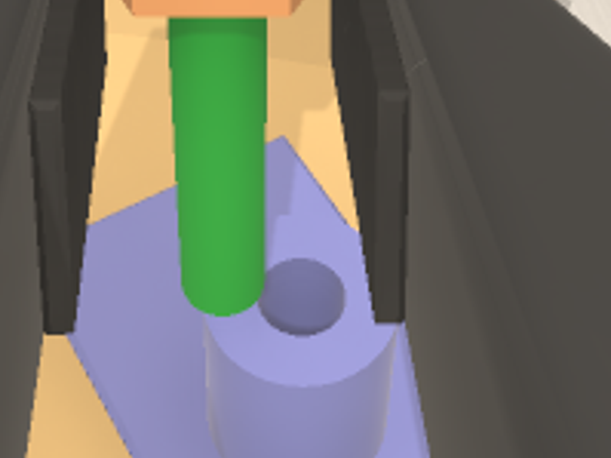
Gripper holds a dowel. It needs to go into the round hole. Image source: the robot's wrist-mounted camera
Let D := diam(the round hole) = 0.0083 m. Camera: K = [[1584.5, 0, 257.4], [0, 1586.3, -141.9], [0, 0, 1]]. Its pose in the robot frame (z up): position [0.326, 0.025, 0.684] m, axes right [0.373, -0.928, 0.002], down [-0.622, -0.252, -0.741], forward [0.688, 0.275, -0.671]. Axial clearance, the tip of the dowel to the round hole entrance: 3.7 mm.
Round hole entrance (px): (301, 296)
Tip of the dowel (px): (223, 279)
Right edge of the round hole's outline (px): (345, 296)
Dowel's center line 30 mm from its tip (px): (218, 62)
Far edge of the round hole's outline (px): (300, 258)
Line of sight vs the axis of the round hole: 32°
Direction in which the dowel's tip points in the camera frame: [0.00, 0.74, 0.67]
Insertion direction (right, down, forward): [0.00, 0.74, 0.67]
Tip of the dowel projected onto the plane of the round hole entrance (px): (223, 301)

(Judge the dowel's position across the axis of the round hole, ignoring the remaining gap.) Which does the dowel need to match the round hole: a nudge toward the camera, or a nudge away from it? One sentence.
It needs a nudge away from the camera.

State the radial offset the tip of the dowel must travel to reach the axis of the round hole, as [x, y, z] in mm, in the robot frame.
[3.2, -6.5, 0.0]

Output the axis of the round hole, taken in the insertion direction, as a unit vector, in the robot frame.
[0.00, 0.00, -1.00]

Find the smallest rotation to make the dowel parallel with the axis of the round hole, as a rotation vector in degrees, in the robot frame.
[0, 0, 0]
